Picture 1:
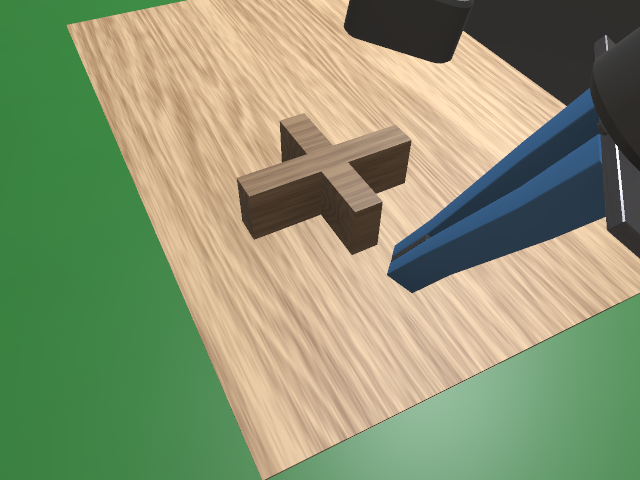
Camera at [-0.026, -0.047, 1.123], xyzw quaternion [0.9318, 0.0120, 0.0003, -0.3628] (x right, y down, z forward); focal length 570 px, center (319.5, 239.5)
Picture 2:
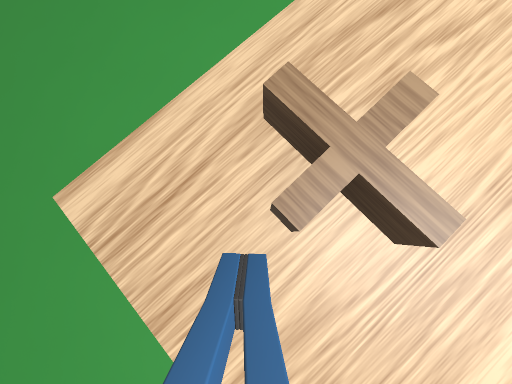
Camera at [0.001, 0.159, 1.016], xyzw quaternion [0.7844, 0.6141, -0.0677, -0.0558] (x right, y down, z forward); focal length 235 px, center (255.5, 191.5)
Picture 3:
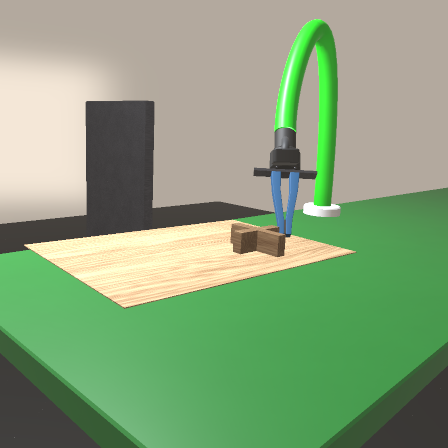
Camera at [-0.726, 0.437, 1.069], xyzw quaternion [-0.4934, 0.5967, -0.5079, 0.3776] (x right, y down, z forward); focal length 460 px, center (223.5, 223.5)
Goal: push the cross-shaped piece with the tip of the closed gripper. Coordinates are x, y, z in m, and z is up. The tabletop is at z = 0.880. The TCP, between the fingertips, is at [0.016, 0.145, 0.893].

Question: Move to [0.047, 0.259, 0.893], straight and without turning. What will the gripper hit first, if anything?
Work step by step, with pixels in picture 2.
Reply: Path of the gripper's tip: [244, 267] to [489, 276]
Height above the table: 0.013 m to 0.013 m
Nothing is in the way.
Answer: Nothing
